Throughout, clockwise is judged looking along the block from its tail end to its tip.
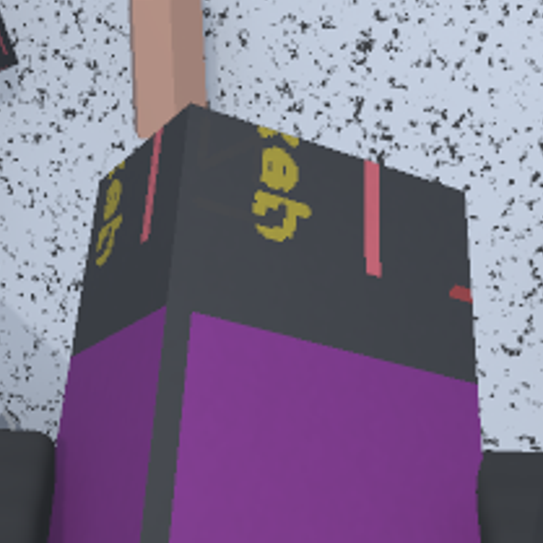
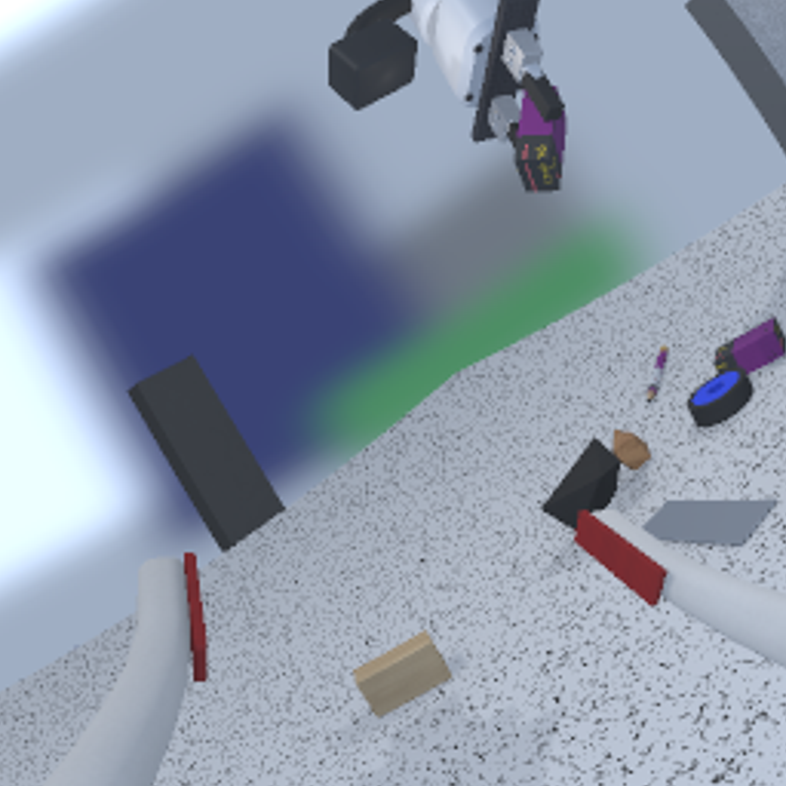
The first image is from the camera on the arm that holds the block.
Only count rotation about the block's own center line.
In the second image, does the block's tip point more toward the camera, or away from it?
Toward
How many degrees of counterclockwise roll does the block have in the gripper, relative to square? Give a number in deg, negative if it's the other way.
-26
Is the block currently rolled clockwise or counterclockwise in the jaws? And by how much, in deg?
26° clockwise
